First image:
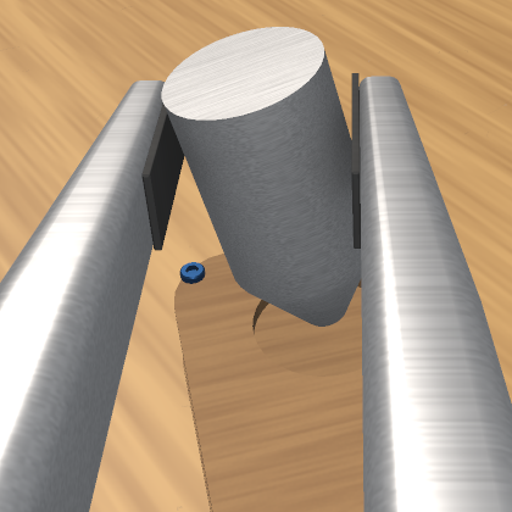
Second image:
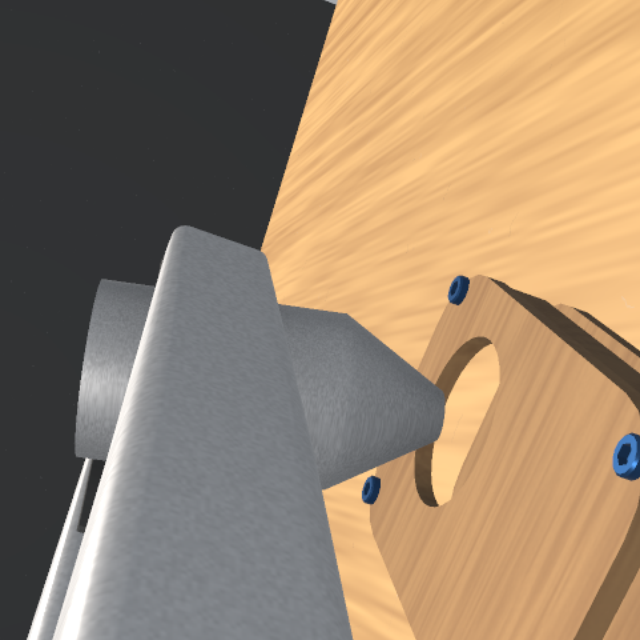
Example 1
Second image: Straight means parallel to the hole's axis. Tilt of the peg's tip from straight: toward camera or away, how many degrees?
Toward, 7.1°
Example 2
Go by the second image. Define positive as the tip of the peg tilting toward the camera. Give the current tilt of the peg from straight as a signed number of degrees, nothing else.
7.1
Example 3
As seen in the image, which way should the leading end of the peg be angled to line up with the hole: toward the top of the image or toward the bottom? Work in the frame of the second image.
bottom
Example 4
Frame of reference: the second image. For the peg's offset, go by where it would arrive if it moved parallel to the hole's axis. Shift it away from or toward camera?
Away
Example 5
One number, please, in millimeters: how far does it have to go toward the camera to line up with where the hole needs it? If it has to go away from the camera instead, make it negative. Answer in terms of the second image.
-0.9 mm
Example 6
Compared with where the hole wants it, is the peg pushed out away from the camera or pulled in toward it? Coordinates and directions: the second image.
Pulled in
